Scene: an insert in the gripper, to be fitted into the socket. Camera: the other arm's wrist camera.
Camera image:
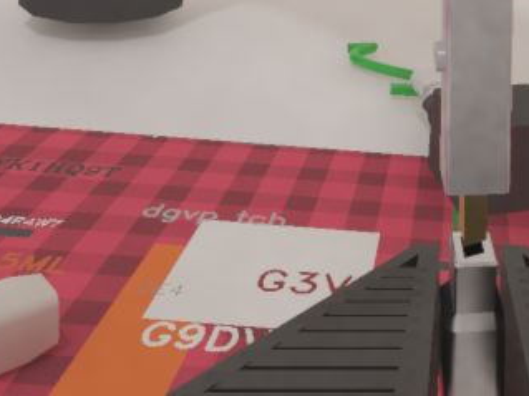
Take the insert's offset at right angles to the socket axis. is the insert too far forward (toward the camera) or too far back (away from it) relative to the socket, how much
too far forward, 25 mm

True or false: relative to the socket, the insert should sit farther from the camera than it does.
True

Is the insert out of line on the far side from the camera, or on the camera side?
On the camera side, 25 mm.
